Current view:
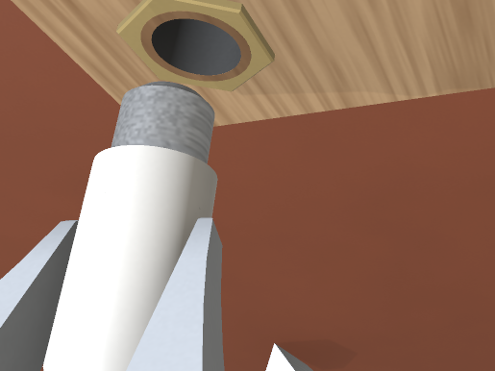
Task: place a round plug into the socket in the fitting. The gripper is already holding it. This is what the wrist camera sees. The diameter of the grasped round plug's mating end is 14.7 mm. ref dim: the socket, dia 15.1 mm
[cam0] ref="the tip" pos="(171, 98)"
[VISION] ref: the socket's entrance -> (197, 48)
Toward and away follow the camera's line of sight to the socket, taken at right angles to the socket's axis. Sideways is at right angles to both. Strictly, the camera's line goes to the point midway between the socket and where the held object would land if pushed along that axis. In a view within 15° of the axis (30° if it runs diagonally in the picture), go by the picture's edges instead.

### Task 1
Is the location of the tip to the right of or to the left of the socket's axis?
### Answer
Left
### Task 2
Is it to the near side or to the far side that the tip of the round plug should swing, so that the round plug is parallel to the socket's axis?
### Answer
Far side
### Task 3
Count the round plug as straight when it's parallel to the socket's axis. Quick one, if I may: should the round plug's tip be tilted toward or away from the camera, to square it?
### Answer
Away
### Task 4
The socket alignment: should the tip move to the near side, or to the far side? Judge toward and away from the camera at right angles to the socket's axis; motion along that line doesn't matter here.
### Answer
Near side
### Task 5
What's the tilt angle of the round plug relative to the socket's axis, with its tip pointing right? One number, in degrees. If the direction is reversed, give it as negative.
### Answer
-2
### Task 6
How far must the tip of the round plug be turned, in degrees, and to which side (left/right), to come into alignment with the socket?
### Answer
2 degrees, right
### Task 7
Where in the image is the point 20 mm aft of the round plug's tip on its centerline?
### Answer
(150, 206)
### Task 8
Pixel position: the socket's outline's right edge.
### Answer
(240, 59)
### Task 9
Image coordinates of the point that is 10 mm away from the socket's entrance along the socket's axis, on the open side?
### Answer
(186, 94)
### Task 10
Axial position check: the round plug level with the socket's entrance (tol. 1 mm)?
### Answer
No
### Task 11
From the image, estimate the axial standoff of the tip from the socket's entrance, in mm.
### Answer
9.9
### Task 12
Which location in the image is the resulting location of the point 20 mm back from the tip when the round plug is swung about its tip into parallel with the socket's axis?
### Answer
(146, 202)
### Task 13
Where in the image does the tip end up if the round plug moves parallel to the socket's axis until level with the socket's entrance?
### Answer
(182, 52)
